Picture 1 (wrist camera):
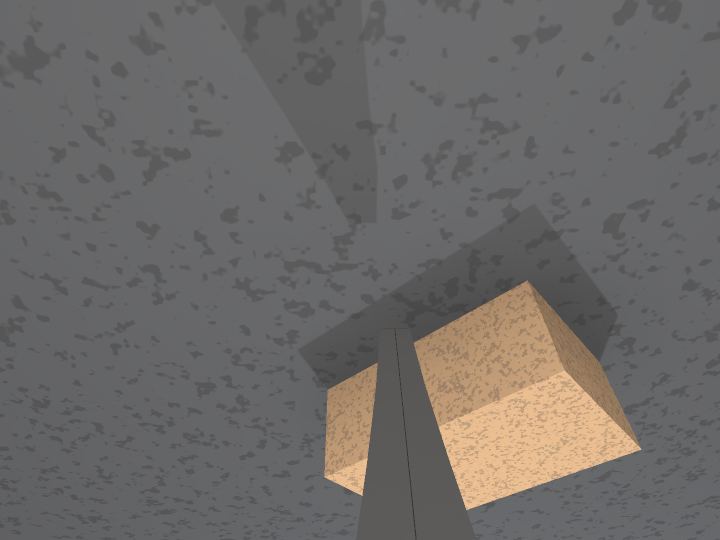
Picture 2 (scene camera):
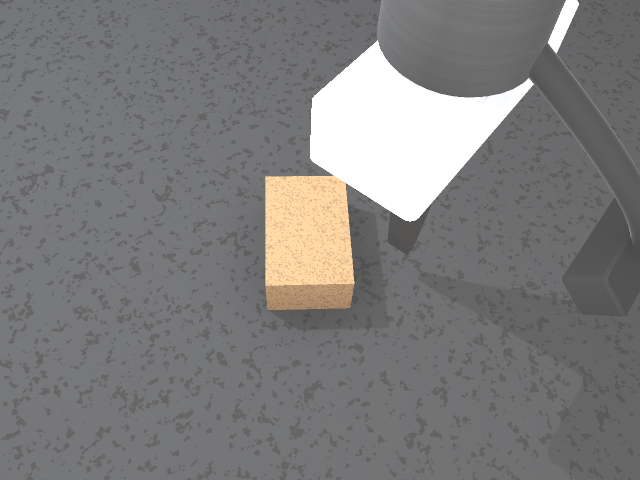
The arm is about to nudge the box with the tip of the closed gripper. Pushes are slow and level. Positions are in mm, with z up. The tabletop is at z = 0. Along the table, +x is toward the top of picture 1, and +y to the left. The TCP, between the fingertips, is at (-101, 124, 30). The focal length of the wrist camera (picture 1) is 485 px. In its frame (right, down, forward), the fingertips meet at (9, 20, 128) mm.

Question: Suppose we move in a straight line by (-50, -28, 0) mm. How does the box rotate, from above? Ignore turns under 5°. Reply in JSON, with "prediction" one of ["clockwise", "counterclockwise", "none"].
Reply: {"prediction": "none"}

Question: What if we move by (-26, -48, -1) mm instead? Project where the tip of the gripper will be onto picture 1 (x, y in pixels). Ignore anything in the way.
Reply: (547, 394)
